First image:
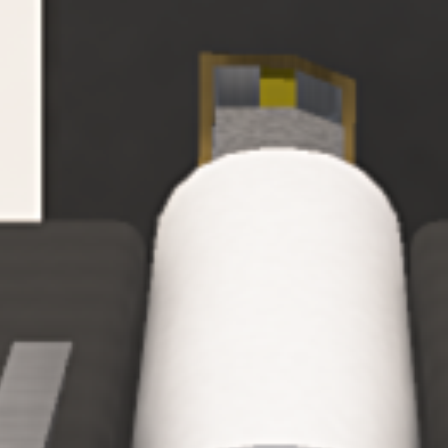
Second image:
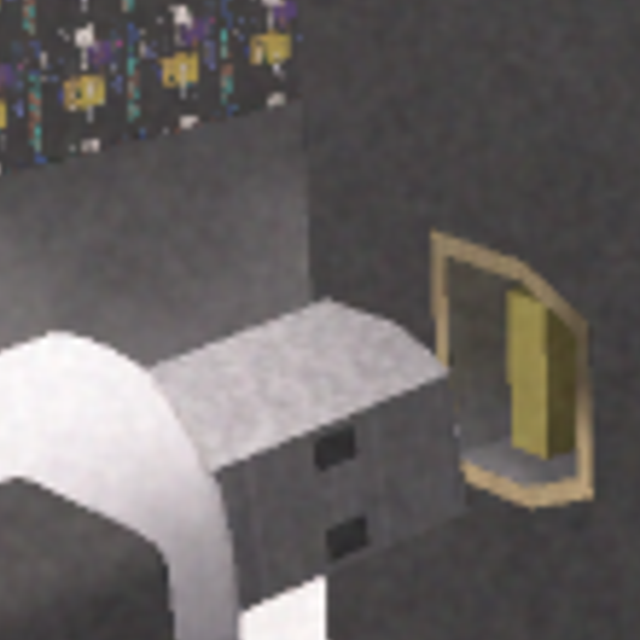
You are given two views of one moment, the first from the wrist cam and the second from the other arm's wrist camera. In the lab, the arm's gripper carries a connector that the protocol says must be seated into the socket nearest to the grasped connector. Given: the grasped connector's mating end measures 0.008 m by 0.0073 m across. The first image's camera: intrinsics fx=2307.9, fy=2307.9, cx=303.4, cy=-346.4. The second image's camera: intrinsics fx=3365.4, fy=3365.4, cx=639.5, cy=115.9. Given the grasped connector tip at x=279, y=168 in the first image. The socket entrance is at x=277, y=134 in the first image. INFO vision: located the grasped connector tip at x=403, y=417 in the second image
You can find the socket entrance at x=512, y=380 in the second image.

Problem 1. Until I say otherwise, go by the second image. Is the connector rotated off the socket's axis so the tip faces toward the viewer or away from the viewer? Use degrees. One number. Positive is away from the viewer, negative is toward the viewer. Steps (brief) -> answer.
If it were straight, the connector would be seen about 56° from end-on
It's seen about 58° from end-on
Its rear end leans 58 - 56 = 2° away from the viewer, so its tip points toward the viewer
So: -2
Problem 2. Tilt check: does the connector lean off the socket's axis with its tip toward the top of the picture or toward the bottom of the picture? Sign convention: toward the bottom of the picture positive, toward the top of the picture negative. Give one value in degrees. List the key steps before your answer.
Tip at x=403, y=417
10 mm back along its center line: x=184, y=509
If it were straight, that would be at x=181, y=486
The difference has a component of 22.2 px toward the bottom of the picture
At about 28.03 px/mm, that's 22.2 / 28.03 = 0.8 mm
Its rear end leans asin(0.8 / 10) = 5° that way, so its tip points toward the top of the picture
So: -5
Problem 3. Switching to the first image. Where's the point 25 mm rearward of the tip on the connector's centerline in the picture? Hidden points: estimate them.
x=276, y=407
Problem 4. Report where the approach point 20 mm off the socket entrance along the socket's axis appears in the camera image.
x=274, y=272
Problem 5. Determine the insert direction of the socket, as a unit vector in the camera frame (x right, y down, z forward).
[-0.01, -0.15, 0.99]
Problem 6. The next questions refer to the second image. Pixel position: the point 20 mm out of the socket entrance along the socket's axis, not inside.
x=69, y=518
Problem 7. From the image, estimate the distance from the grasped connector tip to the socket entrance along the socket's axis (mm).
5.4 mm
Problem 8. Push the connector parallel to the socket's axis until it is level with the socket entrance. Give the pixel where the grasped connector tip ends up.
x=515, y=382
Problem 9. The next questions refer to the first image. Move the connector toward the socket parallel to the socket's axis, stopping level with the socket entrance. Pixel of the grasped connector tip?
x=280, y=135
